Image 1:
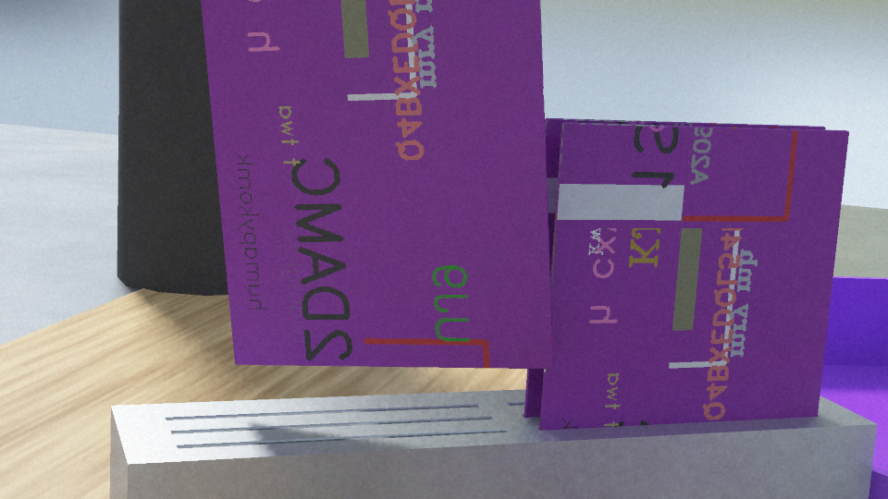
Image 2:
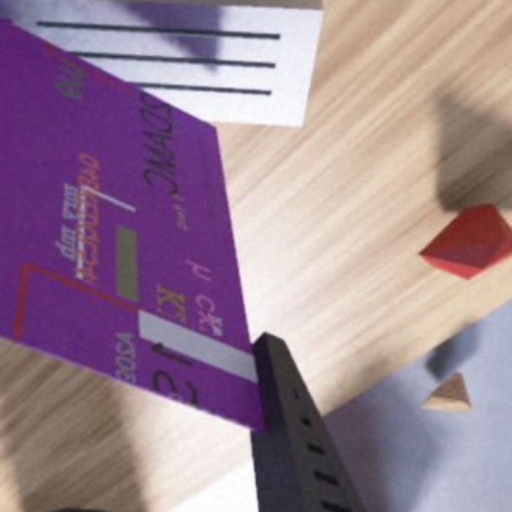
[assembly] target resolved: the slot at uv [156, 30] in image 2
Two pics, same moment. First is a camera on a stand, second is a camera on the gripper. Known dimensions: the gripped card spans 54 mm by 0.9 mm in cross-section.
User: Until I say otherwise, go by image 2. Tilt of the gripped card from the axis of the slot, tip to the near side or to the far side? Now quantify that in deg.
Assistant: 2 degrees to the far side

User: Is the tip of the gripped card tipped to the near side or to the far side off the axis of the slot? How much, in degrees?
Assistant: 2 degrees to the far side

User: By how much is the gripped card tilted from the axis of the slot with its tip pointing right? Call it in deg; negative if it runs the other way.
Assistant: -7

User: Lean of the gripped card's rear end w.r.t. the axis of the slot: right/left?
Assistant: right

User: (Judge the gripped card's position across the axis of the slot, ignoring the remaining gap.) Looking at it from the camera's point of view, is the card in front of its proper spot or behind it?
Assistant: behind

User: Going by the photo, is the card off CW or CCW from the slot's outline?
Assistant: It's off 30° CW.

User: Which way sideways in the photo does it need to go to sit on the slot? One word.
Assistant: right

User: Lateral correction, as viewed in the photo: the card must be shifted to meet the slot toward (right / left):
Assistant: Right

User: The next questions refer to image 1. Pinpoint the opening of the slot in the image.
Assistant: (349, 438)

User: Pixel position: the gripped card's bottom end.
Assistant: (390, 366)

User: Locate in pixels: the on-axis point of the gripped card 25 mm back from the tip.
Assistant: (381, 218)

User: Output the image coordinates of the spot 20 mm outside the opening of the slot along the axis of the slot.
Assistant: (355, 317)

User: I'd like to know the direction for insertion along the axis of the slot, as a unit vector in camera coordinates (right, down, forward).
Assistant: [-0.06, 0.98, 0.18]

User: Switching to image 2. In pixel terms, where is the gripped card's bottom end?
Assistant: (114, 76)

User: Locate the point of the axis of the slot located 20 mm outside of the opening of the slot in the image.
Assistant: (147, 77)

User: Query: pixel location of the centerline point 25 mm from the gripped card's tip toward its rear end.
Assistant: (114, 141)

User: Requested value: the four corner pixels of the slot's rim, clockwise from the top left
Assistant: (40, 21), (275, 34), (274, 39), (40, 27)

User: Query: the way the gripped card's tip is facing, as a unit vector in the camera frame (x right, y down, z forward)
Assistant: [0.02, -0.69, 0.72]

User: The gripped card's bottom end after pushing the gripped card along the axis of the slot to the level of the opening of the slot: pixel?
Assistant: (119, 53)

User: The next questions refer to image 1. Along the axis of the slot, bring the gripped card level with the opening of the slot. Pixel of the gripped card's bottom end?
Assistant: (387, 423)
